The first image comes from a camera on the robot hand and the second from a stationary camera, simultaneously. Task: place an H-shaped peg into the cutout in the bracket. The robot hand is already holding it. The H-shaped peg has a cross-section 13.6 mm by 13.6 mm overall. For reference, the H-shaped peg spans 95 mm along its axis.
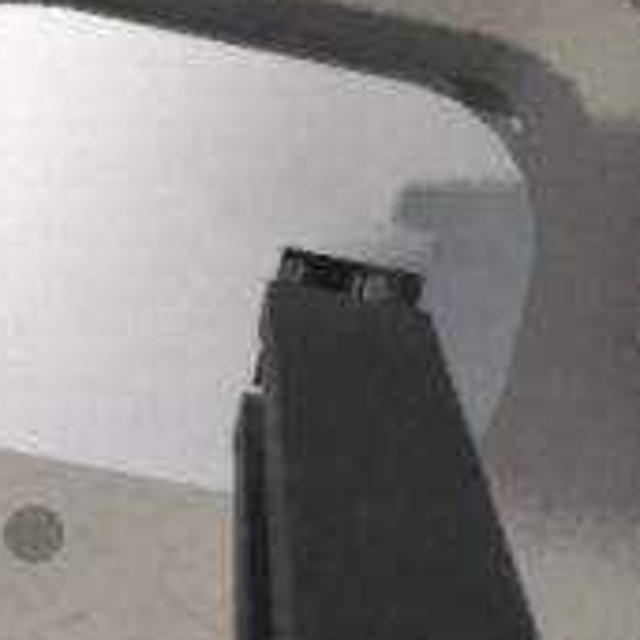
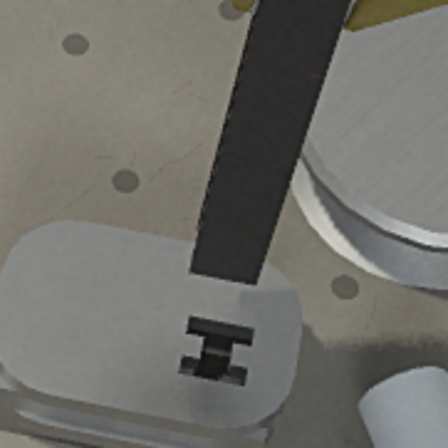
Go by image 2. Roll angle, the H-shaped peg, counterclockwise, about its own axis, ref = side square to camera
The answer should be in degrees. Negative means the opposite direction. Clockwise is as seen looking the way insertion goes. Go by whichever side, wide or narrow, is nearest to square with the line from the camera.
5

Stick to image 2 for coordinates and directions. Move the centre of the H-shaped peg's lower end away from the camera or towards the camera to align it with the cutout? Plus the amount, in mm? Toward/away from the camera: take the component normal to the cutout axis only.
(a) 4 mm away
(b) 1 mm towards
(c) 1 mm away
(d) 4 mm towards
d

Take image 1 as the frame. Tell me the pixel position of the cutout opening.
(338, 330)

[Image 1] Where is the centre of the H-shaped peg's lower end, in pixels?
(331, 373)

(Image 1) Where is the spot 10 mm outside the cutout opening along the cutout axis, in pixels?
(344, 358)

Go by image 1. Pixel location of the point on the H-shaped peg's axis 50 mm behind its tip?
(367, 602)

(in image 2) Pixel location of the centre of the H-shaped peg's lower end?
(227, 250)

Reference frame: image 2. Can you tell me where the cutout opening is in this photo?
(216, 350)

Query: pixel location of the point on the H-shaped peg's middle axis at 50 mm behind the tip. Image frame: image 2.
(268, 111)

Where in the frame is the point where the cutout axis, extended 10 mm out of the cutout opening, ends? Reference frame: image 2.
(223, 329)

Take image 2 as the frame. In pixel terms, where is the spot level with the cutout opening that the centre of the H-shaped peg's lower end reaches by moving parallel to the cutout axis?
(204, 327)

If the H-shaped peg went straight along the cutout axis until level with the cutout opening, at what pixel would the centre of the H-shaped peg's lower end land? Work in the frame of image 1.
(315, 275)

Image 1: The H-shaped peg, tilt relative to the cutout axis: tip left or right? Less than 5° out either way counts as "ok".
ok

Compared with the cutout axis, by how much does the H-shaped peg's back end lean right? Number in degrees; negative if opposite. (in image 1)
0

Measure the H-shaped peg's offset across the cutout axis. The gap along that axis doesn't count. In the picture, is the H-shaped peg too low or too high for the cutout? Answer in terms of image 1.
It's too high in the picture.

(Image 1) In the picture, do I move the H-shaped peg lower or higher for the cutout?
Move it lower in the picture.
